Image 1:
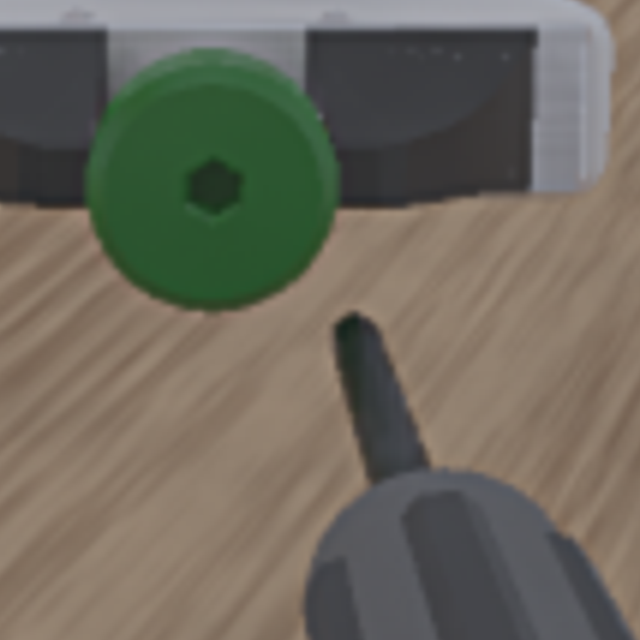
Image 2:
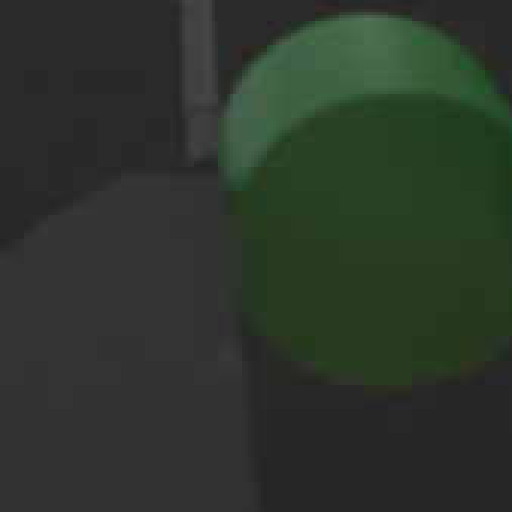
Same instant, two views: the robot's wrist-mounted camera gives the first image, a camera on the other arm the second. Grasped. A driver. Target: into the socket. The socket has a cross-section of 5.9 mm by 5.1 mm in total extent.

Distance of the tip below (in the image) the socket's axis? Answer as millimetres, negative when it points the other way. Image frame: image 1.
11.8

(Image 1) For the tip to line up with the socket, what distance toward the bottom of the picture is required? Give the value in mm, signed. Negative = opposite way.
-11.8
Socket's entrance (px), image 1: [213, 190]
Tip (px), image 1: [353, 335]
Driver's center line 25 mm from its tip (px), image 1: [378, 410]
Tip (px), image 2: [208, 173]
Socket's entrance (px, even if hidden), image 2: [358, 133]
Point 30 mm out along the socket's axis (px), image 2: [316, 5]
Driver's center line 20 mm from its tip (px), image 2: [204, 85]
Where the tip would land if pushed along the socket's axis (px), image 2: [211, 245]
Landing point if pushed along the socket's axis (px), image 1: [343, 304]

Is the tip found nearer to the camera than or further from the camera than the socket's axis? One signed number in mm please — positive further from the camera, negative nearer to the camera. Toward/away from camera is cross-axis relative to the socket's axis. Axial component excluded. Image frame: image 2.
9.2

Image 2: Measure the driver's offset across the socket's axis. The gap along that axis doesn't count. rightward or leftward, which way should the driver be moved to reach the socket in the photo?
rightward

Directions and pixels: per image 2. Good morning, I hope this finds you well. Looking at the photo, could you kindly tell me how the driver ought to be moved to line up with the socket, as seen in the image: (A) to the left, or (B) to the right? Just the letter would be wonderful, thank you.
B
